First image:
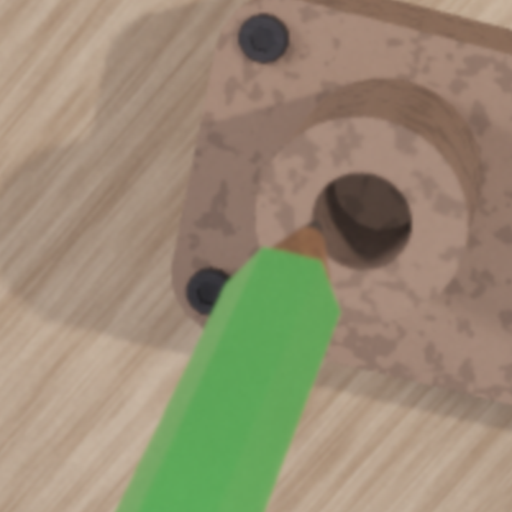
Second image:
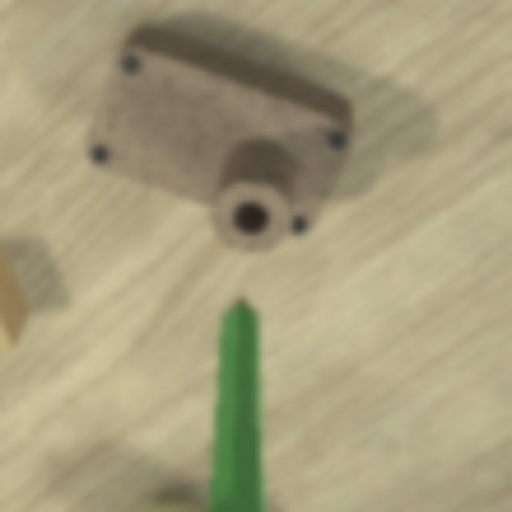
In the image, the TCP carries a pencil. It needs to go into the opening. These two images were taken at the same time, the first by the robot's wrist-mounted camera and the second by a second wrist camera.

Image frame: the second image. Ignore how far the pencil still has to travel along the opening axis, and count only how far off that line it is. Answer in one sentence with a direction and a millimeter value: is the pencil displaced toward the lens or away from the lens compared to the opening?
It is displaced 6.2 mm away from the lens.

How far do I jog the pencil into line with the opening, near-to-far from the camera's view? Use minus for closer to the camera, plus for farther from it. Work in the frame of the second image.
-6.2 mm

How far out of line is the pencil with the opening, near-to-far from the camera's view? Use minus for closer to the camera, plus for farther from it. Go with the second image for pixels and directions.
+6.2 mm

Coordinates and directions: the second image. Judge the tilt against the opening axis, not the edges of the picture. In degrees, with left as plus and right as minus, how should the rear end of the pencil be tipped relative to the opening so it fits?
+3°

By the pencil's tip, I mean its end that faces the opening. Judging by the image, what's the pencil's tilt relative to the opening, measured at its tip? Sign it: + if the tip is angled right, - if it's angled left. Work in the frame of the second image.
-3°

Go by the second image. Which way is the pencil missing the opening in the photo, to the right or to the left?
It's missing it to the right.

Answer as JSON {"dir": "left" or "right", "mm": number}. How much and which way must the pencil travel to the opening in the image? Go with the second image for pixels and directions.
{"dir": "left", "mm": 1.3}

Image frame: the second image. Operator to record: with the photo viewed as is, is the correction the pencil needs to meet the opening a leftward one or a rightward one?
Leftward

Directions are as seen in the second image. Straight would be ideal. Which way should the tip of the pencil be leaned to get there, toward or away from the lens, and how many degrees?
Toward the lens, 12°
